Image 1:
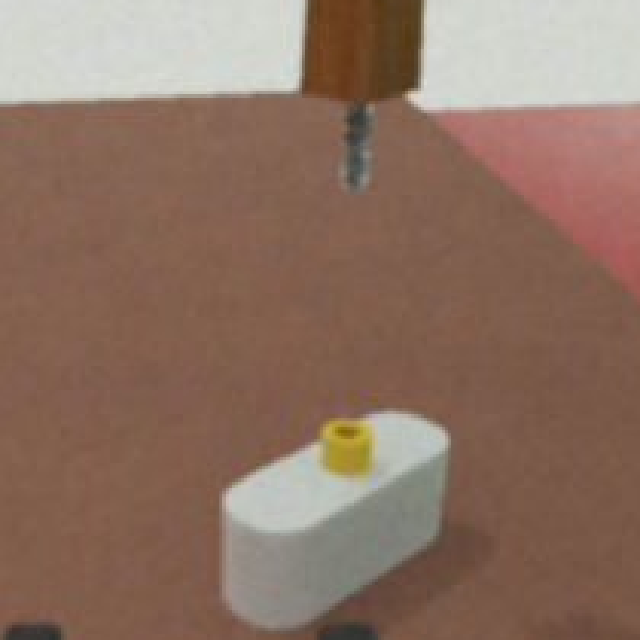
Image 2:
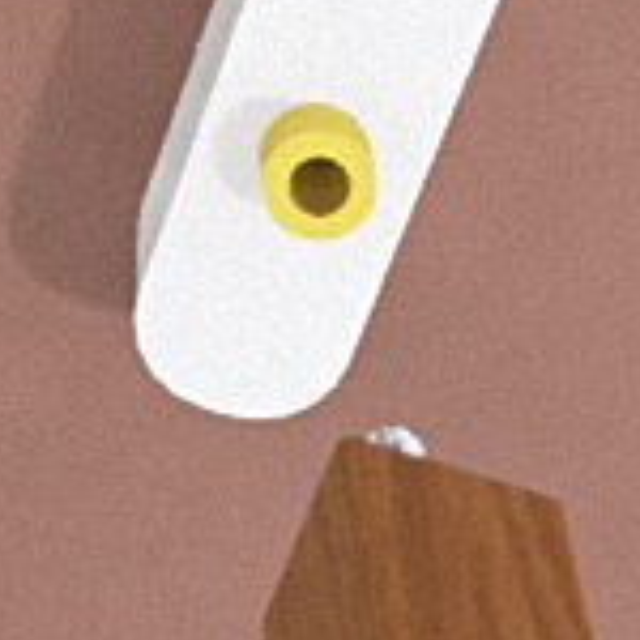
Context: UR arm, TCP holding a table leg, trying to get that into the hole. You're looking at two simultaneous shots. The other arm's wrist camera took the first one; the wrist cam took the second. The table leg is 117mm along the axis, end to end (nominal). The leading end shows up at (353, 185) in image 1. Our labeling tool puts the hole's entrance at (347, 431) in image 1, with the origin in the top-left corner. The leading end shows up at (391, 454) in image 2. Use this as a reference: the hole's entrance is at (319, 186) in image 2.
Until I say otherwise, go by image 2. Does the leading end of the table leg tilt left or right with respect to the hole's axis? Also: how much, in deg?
0°
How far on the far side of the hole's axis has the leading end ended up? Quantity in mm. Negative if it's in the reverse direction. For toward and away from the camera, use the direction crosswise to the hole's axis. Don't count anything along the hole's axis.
2.2
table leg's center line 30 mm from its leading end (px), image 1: (361, 51)
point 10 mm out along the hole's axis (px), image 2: (324, 218)
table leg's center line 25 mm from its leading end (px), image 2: (416, 592)
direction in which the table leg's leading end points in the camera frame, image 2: [-0.14, -0.50, 0.85]
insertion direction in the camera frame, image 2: [-0.14, -0.50, 0.85]
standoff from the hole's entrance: 65.0 mm
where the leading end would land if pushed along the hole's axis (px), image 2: (344, 201)
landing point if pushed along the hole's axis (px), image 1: (339, 426)
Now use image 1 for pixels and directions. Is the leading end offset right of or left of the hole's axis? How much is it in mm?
left, 2.1 mm
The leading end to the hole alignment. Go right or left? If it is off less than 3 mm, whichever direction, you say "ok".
ok
